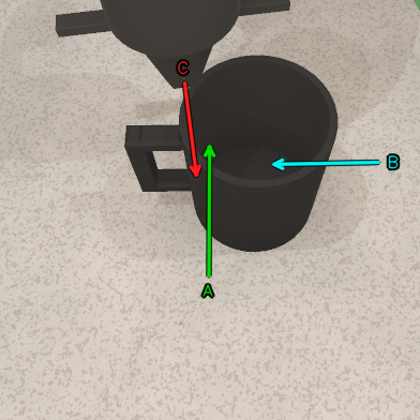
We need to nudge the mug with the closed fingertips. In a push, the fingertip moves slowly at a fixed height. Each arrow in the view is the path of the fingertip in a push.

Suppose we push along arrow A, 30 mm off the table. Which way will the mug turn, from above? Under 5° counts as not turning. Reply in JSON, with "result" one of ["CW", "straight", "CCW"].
{"result": "CW"}

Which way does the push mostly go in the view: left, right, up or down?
up

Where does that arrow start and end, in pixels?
From (208, 275) to (209, 146)
